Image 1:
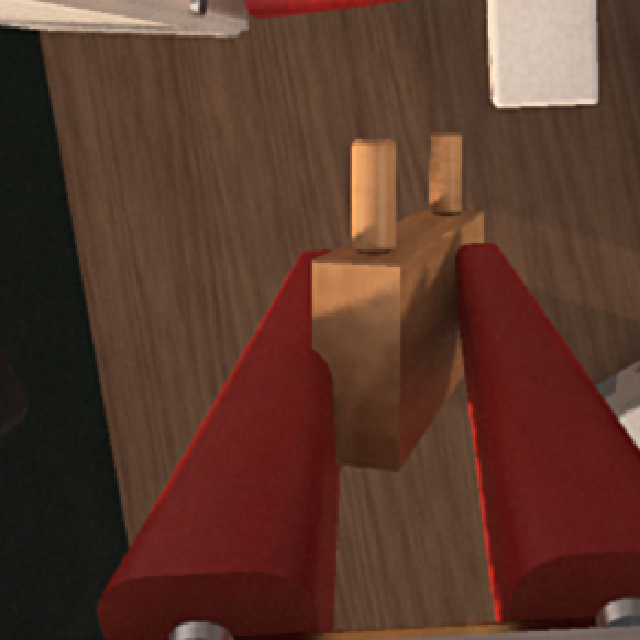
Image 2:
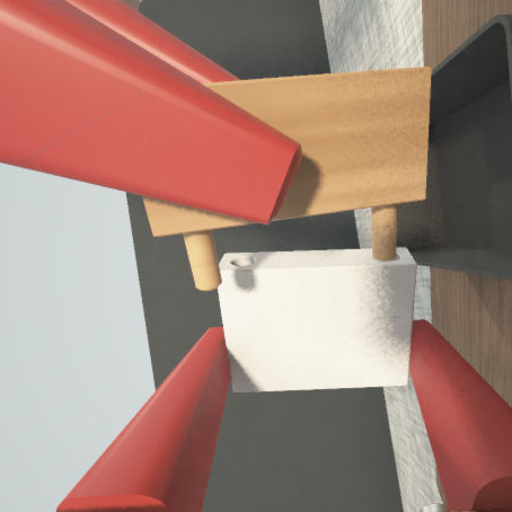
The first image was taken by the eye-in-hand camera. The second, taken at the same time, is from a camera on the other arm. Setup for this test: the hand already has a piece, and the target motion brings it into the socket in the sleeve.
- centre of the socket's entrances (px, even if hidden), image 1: (533, 100)
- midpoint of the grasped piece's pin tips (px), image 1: (416, 135)
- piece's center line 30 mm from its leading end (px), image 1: (415, 332)
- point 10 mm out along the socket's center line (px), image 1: (535, 164)
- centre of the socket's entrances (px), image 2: (316, 258)
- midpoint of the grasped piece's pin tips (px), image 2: (300, 271)
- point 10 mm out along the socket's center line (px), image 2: (315, 223)
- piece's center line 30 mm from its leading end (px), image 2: (285, 131)
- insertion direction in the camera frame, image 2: [0.02, 0.92, 0.40]
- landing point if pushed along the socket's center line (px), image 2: (301, 289)
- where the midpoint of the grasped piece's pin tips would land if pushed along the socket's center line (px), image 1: (414, 105)
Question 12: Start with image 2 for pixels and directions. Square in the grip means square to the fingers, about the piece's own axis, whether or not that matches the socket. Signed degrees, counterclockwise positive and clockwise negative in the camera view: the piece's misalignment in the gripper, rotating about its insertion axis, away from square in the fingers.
17°
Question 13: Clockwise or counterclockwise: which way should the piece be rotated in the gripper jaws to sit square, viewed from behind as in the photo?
Clockwise
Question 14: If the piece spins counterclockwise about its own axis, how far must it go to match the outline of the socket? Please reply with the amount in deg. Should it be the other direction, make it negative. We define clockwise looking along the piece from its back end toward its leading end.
-11
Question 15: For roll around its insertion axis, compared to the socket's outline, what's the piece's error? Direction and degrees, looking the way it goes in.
Counterclockwise 11°
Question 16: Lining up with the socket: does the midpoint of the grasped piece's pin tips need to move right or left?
right
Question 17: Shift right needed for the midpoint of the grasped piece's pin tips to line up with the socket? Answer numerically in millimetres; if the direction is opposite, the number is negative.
+4.1
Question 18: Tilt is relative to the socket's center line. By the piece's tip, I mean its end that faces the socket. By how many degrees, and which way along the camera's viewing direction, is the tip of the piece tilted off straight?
2° away from the camera
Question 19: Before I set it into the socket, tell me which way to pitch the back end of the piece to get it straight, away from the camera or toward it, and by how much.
Away from the camera by 2°
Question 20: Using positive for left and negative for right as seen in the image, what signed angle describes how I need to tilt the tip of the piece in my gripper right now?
3°
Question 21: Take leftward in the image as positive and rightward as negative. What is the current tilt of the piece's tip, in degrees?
-3°
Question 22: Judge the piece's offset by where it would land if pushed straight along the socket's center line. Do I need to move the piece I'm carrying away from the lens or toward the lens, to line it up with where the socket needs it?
I need to move it away from the lens.
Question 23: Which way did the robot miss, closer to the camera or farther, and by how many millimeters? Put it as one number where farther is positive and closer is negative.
-18.0 mm
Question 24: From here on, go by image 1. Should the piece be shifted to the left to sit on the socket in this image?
No
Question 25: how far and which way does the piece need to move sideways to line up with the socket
18.1 mm right
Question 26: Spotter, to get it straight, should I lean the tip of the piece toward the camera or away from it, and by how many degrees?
Toward the camera, 3°
